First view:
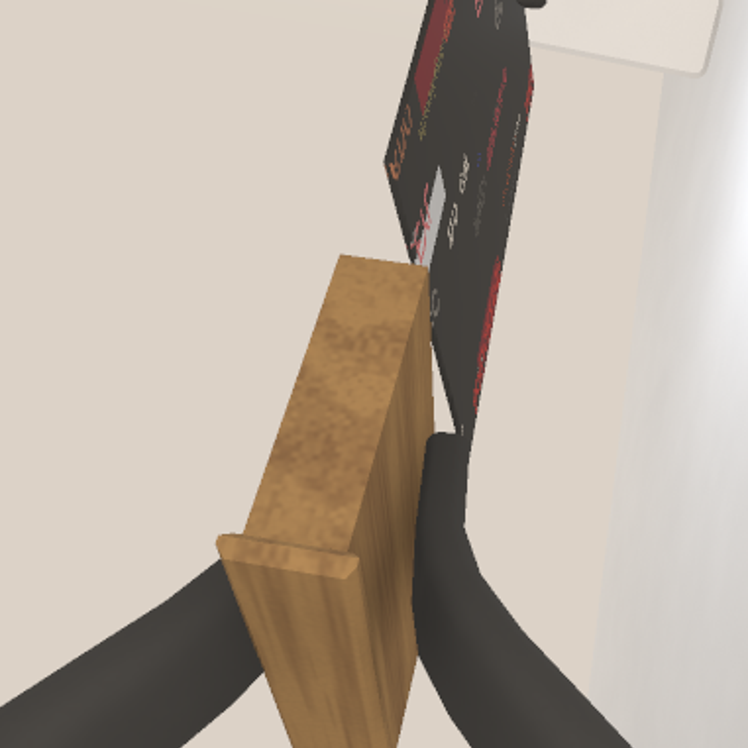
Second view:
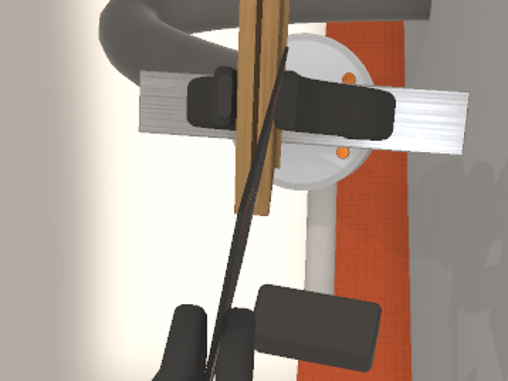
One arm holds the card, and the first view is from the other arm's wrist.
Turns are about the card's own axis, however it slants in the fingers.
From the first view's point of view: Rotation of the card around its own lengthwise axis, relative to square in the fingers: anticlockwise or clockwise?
anticlockwise
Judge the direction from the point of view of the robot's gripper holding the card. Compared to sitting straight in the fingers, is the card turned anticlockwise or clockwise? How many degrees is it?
9 degrees clockwise
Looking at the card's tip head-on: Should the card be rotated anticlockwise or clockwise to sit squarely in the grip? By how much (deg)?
9 degrees clockwise
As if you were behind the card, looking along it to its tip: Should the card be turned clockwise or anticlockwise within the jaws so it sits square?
anticlockwise
